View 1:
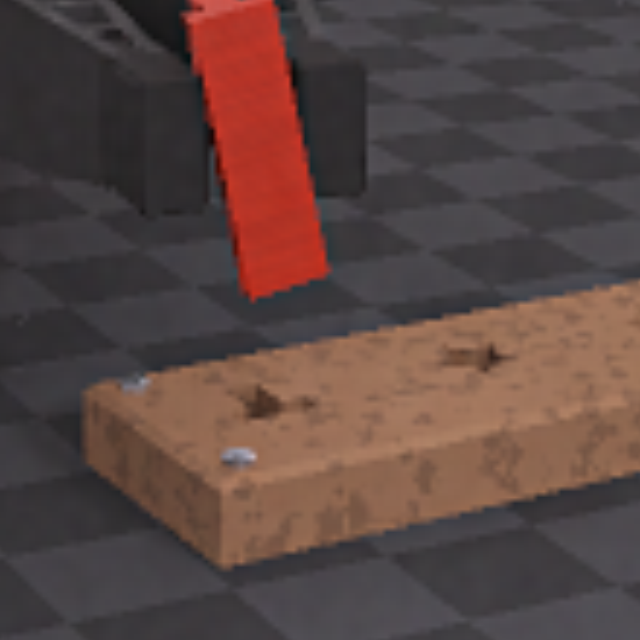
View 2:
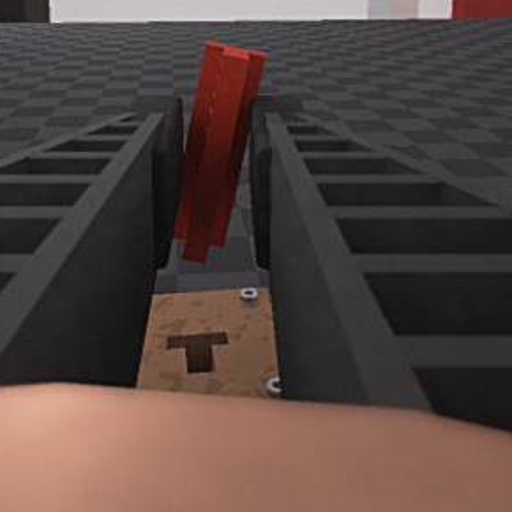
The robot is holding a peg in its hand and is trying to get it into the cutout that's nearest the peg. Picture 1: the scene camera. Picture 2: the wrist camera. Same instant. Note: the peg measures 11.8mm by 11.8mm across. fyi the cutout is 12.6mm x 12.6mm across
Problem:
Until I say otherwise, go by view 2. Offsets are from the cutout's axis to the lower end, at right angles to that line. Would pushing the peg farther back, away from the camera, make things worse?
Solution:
Yes

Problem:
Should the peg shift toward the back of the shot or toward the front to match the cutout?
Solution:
Toward the front

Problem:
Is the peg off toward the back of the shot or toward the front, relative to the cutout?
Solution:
Toward the back

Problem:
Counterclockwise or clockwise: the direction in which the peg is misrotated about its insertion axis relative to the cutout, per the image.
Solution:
clockwise

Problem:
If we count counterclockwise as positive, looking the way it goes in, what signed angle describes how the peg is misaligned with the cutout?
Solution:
-7.8°

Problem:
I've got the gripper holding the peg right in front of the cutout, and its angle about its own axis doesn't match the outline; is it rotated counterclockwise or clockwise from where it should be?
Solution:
It's rotated 7.8° clockwise from where it should be.

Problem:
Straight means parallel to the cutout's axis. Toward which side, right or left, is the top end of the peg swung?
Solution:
right

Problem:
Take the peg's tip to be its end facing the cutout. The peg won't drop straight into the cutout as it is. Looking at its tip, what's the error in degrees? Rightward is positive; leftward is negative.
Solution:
-11.6°

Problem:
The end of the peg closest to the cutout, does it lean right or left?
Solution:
It leans left.
